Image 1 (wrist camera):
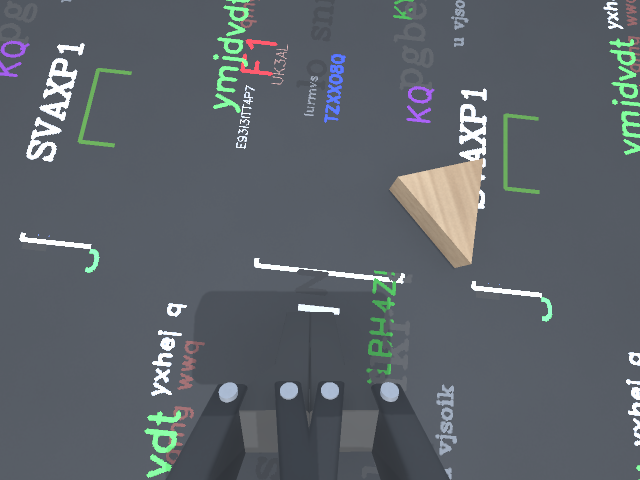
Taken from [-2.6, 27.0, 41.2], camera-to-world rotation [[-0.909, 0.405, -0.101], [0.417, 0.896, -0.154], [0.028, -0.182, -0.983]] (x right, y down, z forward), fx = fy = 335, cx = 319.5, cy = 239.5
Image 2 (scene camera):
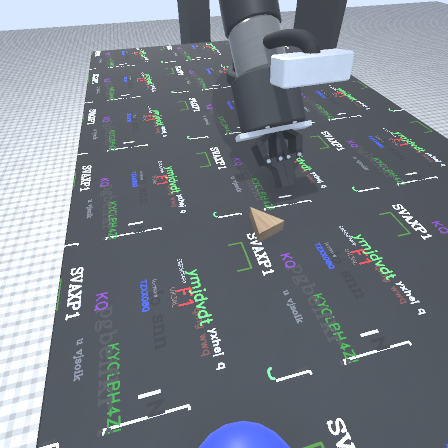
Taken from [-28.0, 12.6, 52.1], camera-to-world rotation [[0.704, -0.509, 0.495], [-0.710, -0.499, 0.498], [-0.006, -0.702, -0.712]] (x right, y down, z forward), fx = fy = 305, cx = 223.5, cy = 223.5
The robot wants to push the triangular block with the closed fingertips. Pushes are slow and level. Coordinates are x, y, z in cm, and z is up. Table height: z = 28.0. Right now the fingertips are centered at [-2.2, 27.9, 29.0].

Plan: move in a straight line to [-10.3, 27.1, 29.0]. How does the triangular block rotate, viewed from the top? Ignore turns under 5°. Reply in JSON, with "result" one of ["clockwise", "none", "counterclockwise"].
{"result": "counterclockwise"}

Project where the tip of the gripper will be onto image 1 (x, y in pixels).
[495, 219]
